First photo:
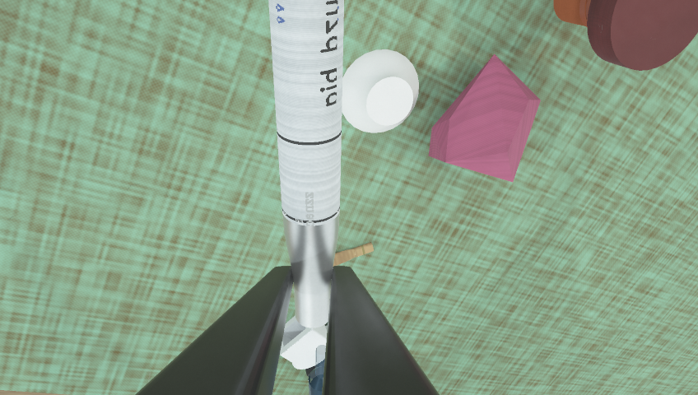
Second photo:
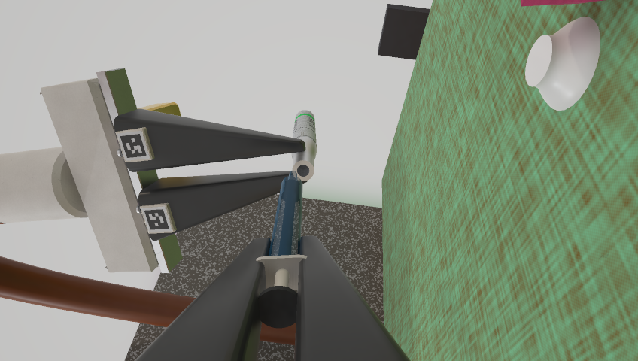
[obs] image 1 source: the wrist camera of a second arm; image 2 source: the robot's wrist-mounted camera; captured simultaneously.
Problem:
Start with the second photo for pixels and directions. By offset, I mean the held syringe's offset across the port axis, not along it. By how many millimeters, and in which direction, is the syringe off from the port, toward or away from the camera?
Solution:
1.7 mm toward the camera

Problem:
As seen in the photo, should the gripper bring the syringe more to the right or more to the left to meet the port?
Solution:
It should bring it more to the right.

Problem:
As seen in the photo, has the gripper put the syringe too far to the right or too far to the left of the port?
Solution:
It has put it too far to the left.
